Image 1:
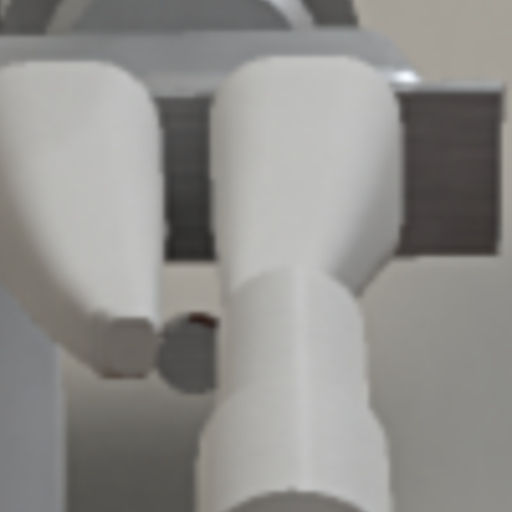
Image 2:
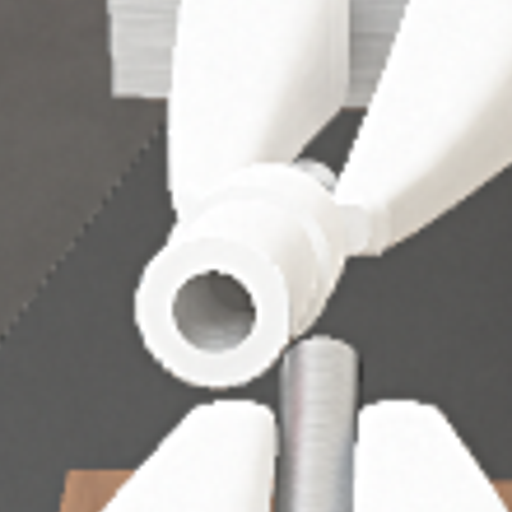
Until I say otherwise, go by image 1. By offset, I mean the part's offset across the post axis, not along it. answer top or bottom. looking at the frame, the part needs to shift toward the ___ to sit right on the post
bottom
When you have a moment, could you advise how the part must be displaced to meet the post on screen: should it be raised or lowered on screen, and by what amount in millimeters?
Lowered, 3 mm
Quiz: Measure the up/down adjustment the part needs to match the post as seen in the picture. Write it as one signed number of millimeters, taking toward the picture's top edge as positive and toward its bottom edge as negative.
-3 mm
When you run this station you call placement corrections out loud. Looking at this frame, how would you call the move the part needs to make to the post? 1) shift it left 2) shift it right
1
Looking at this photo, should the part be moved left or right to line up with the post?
It should be moved left.
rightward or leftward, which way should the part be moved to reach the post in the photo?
leftward
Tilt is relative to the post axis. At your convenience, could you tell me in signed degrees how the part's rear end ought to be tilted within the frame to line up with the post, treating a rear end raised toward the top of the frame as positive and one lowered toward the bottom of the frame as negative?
+31°
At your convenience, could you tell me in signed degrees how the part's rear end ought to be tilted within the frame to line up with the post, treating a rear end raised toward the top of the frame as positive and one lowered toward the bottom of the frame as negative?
+31°
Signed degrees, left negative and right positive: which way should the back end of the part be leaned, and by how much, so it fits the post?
+2°
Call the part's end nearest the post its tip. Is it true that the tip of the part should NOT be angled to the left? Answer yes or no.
no
